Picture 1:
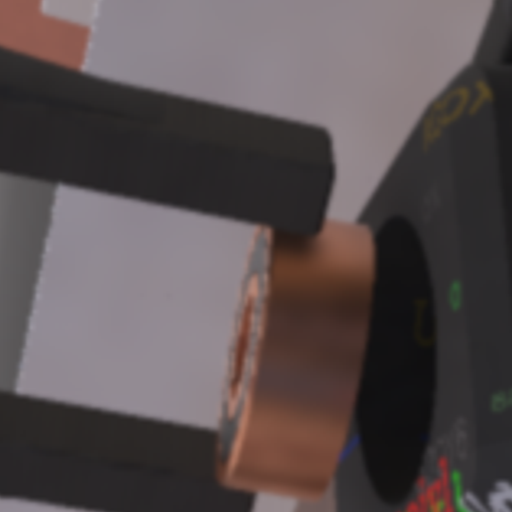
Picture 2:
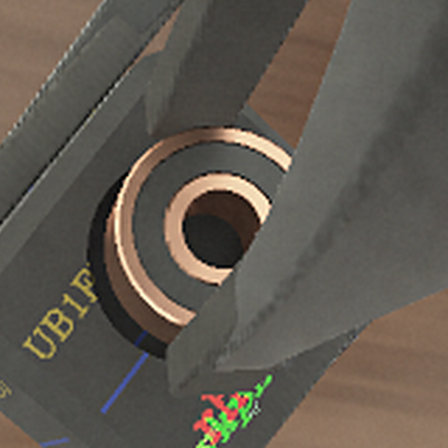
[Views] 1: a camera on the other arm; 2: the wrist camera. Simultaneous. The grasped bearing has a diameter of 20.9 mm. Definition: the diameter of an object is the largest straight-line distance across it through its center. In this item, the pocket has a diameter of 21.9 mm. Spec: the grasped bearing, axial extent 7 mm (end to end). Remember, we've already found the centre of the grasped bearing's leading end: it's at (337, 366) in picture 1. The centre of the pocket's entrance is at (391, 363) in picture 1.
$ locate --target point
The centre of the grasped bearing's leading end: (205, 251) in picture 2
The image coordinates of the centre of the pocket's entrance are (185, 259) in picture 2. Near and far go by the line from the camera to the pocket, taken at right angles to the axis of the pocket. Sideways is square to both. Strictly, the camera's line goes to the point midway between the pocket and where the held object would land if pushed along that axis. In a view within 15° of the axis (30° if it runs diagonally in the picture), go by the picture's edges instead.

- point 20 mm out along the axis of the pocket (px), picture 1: (133, 362)
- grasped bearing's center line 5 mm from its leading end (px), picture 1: (273, 353)
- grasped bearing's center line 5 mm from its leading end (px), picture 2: (216, 236)
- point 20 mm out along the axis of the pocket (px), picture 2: (269, 217)
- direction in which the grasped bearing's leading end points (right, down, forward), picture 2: [-0.12, 0.10, 0.99]
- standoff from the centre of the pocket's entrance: 4 mm
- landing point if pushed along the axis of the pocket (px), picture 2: (188, 260)
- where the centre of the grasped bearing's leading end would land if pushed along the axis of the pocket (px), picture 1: (392, 366)
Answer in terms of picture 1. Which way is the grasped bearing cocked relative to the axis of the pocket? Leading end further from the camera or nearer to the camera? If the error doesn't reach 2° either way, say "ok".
nearer
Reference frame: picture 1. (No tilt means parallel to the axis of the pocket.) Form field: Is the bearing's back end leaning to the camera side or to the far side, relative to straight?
The back end leans 6° to the far side.
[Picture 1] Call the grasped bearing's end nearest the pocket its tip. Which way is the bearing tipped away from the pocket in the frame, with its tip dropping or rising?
dropping
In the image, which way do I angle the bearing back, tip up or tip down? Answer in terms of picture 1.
Tip up
